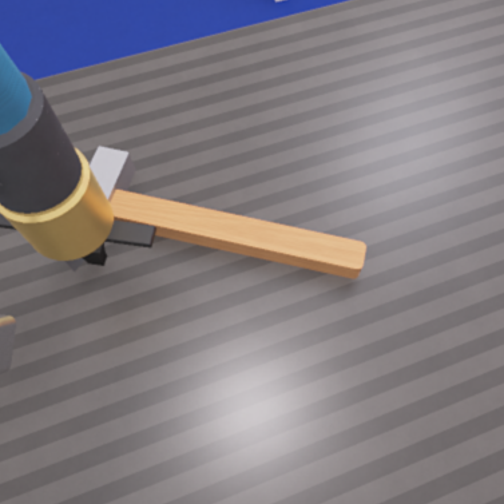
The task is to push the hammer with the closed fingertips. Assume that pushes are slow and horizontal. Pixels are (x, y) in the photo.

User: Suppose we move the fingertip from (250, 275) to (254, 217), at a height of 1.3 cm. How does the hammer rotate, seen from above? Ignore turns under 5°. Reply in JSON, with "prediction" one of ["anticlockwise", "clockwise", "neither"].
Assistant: {"prediction": "anticlockwise"}
